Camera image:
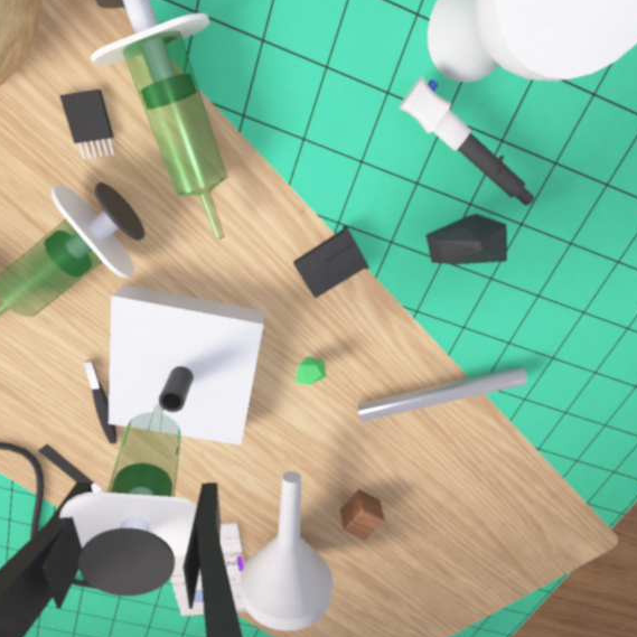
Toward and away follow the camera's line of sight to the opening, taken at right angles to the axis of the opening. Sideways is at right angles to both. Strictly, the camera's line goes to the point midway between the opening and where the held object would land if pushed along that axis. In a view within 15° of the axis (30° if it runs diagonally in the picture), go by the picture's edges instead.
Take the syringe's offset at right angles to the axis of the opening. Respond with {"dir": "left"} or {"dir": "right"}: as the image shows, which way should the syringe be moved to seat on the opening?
{"dir": "right"}
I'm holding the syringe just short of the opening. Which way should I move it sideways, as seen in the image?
Right.
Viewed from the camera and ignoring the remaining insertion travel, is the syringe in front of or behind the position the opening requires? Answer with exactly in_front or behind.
behind
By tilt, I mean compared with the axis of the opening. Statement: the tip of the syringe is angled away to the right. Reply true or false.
false
